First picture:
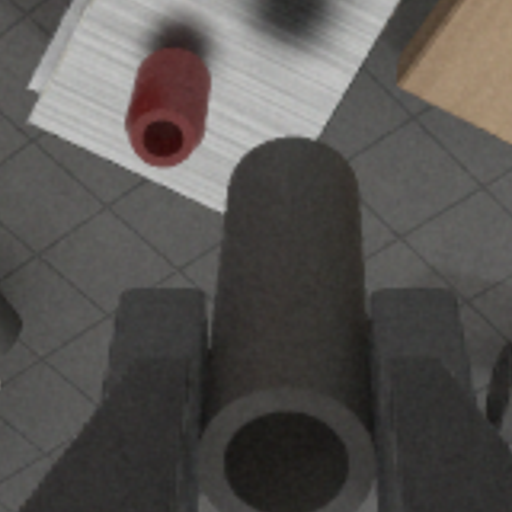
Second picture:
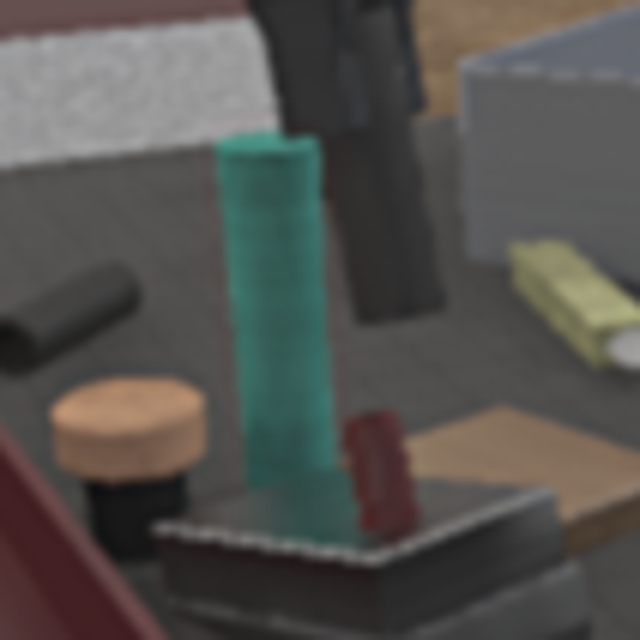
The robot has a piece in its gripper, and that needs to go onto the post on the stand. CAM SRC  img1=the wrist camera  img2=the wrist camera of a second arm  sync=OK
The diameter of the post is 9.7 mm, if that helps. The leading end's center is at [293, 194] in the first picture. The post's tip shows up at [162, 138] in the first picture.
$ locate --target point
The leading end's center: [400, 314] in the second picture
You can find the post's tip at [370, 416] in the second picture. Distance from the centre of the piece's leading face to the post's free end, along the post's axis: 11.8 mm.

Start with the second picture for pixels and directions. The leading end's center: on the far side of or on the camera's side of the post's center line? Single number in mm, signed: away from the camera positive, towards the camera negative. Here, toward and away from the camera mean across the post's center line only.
+13
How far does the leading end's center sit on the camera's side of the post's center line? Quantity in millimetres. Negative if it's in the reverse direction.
-13
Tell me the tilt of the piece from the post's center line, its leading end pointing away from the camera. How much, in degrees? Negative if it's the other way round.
+1
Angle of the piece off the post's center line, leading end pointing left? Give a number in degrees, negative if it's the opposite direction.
0
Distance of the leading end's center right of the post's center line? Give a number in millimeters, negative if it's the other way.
+7
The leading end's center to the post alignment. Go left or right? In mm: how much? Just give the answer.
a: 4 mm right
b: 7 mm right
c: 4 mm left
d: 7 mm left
d
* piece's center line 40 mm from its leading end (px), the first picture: [287, 431]
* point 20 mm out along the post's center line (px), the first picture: [146, 226]
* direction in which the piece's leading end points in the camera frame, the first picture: [0.02, -0.30, 0.95]
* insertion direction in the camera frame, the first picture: [0.00, -0.30, 0.95]
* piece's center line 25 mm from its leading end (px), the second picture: [368, 148]
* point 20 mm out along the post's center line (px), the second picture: [344, 279]
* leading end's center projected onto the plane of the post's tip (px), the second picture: [415, 391]
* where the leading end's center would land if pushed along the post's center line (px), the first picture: [293, 145]
